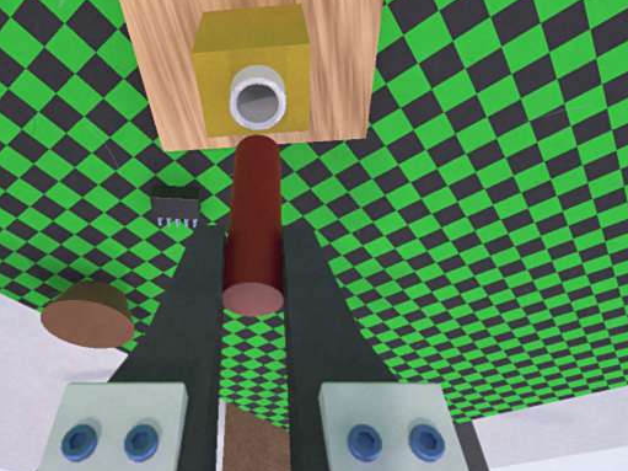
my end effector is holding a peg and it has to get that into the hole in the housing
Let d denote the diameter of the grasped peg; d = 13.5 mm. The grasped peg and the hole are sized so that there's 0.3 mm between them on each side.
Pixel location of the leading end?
(257, 153)
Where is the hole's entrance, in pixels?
(257, 105)
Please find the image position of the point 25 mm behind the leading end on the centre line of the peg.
(255, 212)
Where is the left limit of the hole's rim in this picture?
(236, 105)
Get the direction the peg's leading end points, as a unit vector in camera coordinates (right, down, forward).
[0.03, -0.74, 0.67]
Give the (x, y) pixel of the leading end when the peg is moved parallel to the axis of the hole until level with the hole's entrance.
(258, 119)
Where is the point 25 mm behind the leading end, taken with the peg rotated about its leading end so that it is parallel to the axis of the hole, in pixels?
(257, 210)
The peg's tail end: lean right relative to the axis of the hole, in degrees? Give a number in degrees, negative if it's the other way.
-1
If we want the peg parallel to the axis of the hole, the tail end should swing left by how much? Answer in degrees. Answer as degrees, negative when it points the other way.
-1
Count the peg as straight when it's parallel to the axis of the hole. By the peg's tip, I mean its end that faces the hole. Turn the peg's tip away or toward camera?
away
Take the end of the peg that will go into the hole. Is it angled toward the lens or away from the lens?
Toward the lens
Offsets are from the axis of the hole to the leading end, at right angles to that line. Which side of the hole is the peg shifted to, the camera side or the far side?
The far side, 5.0 mm.
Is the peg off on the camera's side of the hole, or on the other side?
the other side
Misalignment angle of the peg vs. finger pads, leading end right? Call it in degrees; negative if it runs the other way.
2
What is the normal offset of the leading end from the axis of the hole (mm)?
5.0 mm
